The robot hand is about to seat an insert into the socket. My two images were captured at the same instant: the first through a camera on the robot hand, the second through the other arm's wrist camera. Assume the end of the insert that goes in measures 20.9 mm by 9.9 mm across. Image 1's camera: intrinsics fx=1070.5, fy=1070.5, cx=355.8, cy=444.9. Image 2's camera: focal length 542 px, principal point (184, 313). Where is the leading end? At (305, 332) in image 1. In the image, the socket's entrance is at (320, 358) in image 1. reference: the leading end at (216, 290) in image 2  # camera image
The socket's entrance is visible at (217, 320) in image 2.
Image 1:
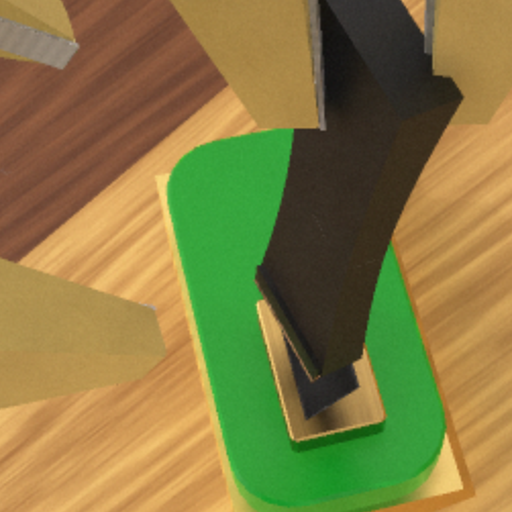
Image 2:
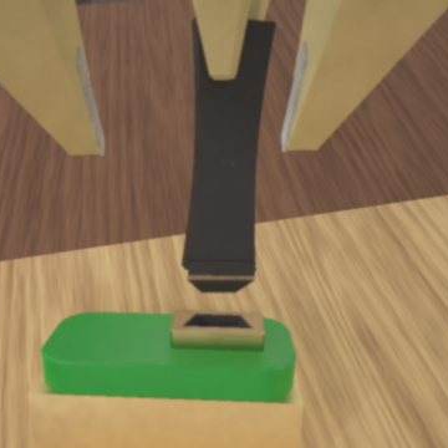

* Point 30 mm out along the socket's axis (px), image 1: (321, 279)
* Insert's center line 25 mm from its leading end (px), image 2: (221, 210)
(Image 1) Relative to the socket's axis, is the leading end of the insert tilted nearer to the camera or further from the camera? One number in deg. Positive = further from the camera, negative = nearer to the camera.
0
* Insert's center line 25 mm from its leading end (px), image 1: (323, 261)
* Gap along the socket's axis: 11 mm
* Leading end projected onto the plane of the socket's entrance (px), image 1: (305, 358)
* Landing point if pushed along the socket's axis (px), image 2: (215, 323)
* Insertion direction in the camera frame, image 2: [0.00, 0.93, 0.38]
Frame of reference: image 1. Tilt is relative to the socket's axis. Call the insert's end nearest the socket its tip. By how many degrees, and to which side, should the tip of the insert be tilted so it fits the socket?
7° to the right
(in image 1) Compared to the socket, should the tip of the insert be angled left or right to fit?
Right.
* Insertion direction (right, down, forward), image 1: [-0.04, 0.34, 0.94]
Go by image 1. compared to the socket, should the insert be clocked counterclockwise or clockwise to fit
clockwise
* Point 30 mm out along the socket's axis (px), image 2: (220, 229)
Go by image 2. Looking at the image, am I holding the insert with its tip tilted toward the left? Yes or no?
Yes
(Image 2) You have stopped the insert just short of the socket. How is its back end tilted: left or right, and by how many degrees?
Right, 2°
